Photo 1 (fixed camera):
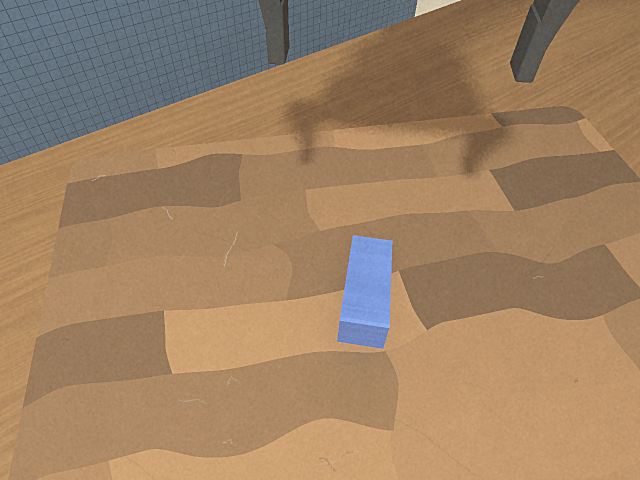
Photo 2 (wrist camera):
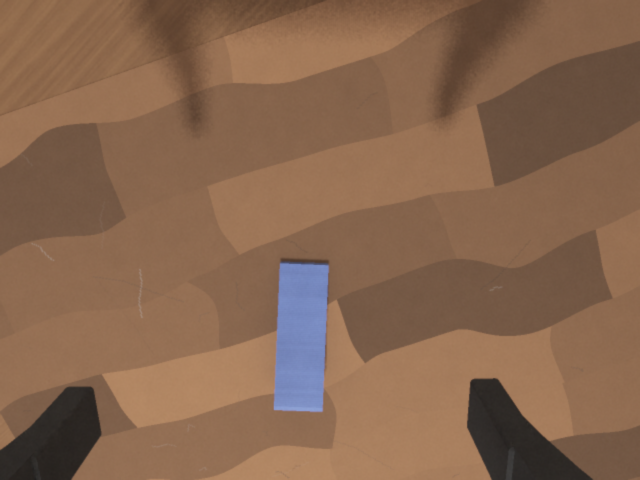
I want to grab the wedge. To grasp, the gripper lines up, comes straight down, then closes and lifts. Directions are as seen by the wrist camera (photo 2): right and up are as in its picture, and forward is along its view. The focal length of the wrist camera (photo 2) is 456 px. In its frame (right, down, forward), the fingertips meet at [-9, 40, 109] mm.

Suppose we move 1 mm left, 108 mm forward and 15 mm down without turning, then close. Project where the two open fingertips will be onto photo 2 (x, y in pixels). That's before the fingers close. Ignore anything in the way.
[206, 356] and [391, 352]

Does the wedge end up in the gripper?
Yes

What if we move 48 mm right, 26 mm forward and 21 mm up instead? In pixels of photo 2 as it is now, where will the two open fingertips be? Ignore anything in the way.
[302, 306] and [600, 300]

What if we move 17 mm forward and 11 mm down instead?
[130, 425] and [448, 418]
